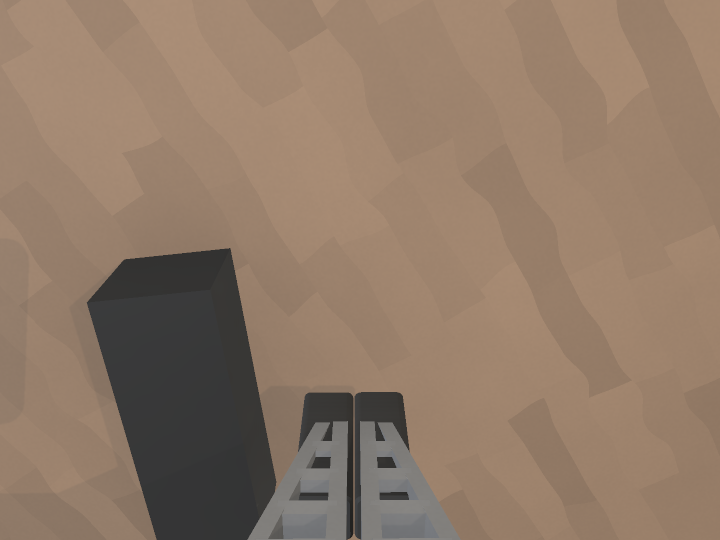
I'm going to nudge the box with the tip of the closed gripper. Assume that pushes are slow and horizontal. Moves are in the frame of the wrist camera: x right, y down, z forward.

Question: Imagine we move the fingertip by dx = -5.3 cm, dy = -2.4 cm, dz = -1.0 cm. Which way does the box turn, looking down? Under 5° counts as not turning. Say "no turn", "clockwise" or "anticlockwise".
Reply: anticlockwise

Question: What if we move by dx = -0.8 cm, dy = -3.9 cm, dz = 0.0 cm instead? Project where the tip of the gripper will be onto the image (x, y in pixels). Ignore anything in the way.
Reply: (316, 219)

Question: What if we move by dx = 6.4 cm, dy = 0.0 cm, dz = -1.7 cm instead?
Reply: (710, 430)

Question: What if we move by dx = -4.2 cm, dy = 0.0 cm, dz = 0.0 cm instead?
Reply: (146, 410)

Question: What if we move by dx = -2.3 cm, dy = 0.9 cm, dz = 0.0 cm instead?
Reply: (240, 455)

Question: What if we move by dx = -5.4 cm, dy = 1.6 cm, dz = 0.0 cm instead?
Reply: (90, 487)
